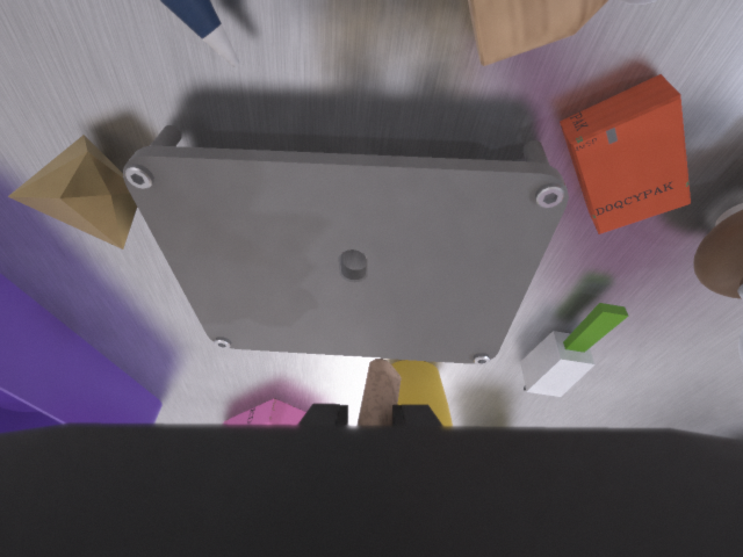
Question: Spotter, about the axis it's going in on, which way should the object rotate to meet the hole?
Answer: Clockwise
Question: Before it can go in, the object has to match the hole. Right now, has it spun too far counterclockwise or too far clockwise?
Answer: counterclockwise
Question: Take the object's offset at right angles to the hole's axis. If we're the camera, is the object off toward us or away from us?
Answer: away from us
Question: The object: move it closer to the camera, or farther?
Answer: Closer
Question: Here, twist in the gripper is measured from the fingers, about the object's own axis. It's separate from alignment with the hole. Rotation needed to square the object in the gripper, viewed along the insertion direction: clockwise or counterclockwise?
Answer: Clockwise
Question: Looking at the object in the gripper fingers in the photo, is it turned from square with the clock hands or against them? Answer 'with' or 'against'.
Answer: against
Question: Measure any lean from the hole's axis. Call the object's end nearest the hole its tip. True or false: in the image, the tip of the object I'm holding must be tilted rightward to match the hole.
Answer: False
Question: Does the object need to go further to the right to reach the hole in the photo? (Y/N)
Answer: N
